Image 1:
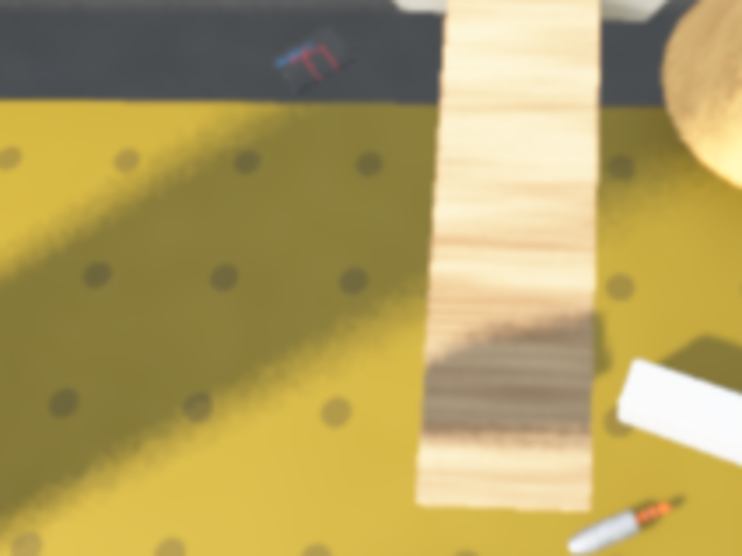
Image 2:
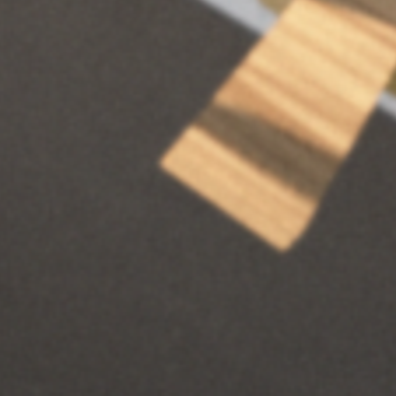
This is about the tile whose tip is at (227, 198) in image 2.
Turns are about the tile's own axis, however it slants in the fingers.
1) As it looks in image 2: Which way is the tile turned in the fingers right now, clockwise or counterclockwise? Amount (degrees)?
Counterclockwise, 5°
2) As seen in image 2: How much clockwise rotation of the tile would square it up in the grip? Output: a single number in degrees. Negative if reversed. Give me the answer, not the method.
+5
